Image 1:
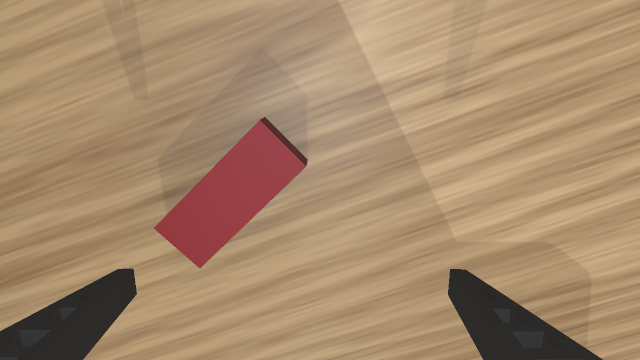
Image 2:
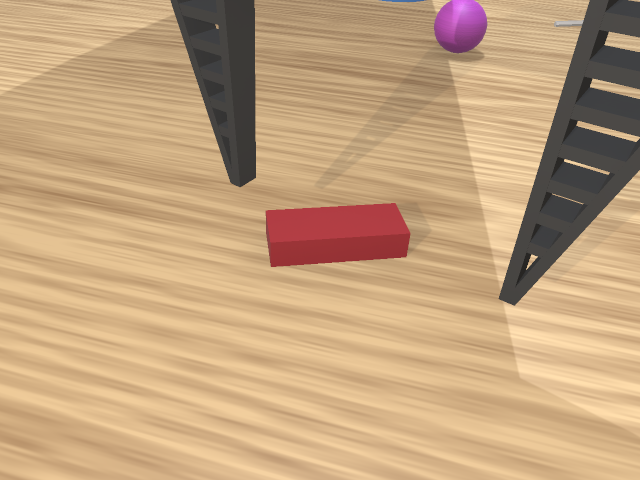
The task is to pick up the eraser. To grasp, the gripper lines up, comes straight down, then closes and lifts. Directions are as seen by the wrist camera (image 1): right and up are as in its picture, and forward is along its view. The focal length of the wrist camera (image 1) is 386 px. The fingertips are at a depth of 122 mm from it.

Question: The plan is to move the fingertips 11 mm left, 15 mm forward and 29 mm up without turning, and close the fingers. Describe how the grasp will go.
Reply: It's held firmly, and lifts cleanly.

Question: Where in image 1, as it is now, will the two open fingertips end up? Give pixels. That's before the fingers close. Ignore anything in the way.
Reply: [126, 190] and [404, 190]

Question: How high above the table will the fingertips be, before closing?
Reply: 9 mm
